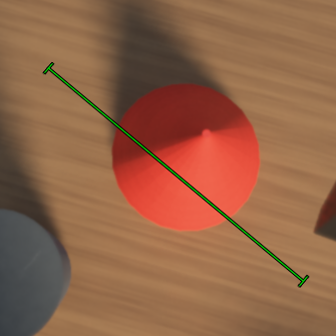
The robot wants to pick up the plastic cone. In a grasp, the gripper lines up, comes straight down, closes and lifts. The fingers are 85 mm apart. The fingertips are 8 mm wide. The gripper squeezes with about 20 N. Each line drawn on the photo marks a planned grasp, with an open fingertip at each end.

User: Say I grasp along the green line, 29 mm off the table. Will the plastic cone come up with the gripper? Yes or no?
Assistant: No
